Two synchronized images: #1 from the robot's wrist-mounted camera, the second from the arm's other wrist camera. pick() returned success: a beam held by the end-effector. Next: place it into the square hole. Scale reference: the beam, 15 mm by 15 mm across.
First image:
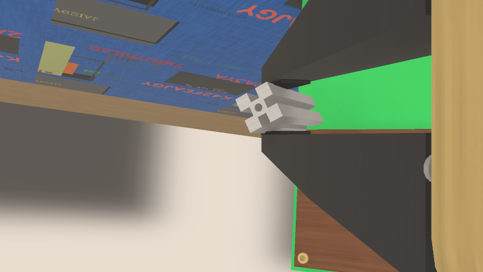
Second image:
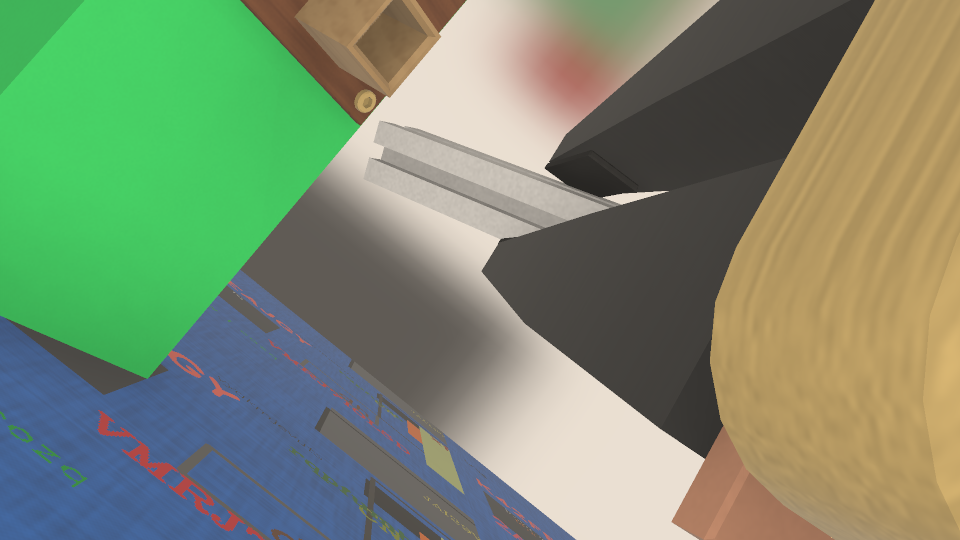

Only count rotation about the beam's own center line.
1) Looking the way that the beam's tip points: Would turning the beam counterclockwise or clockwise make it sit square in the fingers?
clockwise
